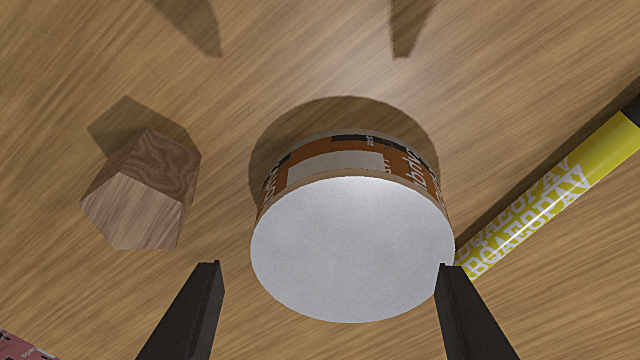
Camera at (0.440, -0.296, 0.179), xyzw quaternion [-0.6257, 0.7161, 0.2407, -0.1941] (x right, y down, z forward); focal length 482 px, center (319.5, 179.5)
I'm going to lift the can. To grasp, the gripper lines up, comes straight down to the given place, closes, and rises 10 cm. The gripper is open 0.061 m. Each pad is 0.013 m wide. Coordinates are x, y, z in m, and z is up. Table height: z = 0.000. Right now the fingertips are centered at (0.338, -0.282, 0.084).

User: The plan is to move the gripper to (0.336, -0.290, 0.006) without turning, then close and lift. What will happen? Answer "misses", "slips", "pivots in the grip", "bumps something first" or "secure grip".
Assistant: slips
